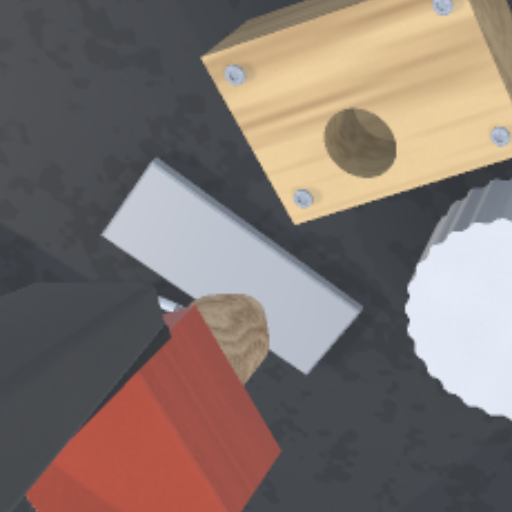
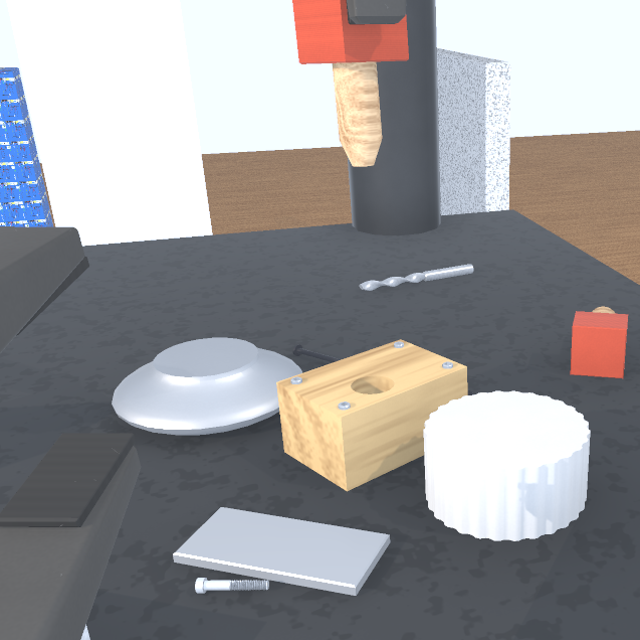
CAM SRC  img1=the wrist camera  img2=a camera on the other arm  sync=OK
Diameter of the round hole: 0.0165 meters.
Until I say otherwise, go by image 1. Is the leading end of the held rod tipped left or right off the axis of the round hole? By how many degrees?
0 deg
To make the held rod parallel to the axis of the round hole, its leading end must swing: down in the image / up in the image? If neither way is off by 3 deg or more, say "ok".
Up
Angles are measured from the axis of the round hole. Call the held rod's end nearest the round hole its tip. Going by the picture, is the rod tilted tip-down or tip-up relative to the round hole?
tip-down
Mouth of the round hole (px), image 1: [360, 143]
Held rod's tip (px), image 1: [244, 313]
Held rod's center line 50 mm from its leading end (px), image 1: [113, 459]
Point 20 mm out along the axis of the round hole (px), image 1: [336, 176]
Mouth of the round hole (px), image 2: [372, 384]
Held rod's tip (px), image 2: [363, 165]
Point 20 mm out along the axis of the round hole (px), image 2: [369, 335]
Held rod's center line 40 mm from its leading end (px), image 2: [352, 38]
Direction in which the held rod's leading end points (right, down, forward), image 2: [0.03, 0.93, 0.36]
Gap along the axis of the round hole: 82 mm
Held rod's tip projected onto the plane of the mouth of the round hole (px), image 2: [376, 384]
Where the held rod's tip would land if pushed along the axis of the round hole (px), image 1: [366, 145]
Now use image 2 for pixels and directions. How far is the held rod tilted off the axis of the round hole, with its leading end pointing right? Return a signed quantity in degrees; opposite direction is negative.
1
